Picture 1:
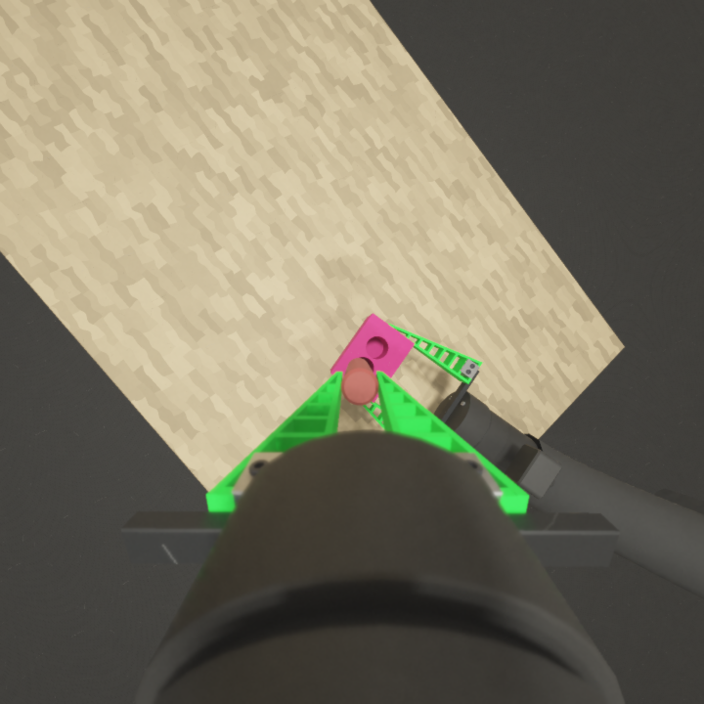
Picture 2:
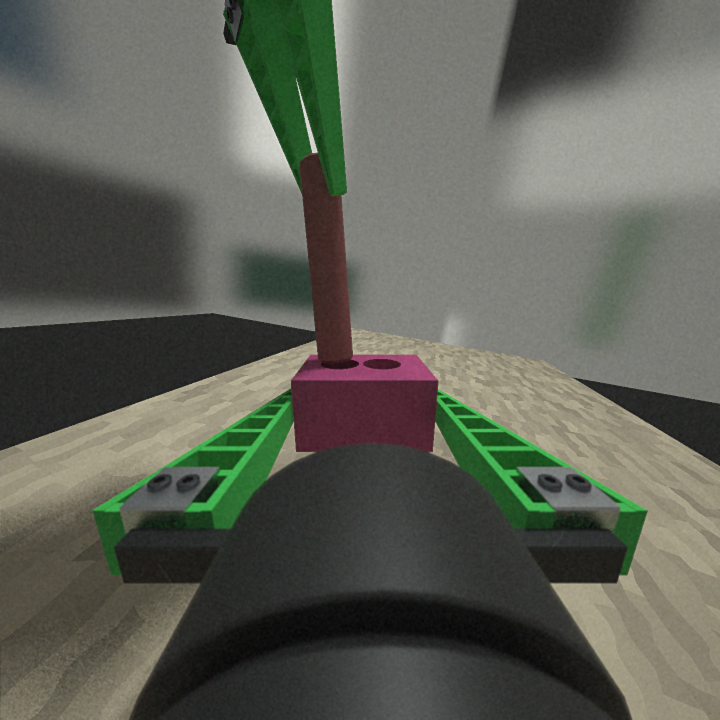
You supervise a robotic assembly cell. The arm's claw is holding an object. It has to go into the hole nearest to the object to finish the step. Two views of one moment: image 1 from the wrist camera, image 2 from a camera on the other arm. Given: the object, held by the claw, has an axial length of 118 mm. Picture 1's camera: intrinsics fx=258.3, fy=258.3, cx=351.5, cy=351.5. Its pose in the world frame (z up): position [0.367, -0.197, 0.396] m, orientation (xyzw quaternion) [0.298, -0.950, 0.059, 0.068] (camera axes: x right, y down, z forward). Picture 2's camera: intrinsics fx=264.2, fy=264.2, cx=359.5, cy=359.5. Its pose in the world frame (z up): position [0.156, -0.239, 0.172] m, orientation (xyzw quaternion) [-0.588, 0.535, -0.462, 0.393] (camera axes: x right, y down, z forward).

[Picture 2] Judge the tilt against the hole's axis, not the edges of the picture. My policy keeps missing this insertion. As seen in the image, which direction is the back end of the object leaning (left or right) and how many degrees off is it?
Left, 3 degrees
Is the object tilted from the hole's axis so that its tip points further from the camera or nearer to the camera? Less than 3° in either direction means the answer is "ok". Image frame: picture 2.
Nearer
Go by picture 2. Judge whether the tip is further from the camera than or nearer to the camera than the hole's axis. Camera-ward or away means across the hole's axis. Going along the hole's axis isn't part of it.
Further
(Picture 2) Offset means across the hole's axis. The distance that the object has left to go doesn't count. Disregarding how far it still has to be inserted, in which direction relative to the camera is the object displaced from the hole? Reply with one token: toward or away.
away
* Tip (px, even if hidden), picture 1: [358, 368]
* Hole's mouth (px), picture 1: [362, 368]
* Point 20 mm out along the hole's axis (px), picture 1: [365, 370]
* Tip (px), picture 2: [335, 360]
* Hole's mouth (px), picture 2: [340, 363]
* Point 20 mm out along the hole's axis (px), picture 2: [339, 333]
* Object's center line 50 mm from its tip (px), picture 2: [329, 282]
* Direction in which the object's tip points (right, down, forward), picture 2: [0.07, 0.98, 0.18]
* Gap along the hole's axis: 1.2 mm
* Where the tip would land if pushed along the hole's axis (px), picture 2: [335, 362]
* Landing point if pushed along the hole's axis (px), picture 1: [357, 368]
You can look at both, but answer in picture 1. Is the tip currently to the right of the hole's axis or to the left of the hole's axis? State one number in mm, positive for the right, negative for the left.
-5.2
